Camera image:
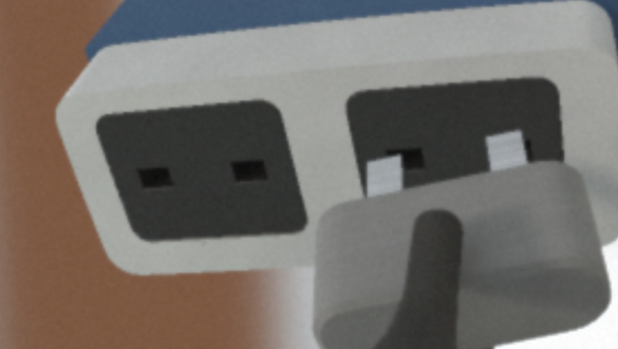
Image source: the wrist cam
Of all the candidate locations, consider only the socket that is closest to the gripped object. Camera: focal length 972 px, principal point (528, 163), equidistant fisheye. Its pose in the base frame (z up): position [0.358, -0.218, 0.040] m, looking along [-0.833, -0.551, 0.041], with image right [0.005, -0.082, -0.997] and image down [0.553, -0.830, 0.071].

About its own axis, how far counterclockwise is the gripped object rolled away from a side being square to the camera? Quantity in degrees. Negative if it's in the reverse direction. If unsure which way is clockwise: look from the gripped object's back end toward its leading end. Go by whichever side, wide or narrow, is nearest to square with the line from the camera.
8

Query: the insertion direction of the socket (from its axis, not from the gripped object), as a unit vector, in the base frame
[-1.00, 0.00, 0.00]

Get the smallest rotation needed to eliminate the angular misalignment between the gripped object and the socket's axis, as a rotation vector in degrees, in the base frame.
[0, -7, 6]

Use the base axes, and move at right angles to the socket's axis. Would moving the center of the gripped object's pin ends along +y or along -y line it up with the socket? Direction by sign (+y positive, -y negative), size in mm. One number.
-12

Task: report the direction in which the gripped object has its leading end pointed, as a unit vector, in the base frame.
[-0.99, 0.11, 0.11]

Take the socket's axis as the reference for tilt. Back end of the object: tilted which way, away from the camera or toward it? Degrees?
Away from the camera, 5°

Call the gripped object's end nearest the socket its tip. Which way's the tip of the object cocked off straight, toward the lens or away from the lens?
Toward

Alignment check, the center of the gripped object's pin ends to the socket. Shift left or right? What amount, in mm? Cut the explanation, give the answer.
Right, 3 mm

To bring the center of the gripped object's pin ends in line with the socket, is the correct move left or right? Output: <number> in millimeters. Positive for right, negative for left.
3

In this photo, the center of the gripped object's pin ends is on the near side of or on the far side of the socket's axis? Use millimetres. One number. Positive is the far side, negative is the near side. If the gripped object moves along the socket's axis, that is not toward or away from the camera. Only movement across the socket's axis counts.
-12

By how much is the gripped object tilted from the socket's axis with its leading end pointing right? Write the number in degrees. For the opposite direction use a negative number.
-8

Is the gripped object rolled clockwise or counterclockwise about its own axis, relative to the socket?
Counterclockwise

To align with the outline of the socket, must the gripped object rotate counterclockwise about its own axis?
No

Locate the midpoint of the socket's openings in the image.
(458, 156)

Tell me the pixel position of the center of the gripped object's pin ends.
(445, 153)

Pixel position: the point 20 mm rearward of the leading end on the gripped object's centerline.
(453, 228)

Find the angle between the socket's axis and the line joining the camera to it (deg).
33°

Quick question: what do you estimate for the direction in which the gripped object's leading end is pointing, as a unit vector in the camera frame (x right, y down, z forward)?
[-0.13, -0.63, 0.77]

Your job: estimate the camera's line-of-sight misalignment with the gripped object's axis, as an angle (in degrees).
39°

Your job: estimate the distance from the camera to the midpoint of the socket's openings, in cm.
19.7 cm

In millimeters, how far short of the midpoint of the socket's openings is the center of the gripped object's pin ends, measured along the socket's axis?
17 mm

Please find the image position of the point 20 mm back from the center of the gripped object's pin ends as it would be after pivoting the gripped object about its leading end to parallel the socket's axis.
(437, 219)

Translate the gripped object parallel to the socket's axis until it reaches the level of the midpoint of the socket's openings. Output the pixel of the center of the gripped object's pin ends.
(451, 105)

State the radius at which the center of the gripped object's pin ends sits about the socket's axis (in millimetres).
12 mm
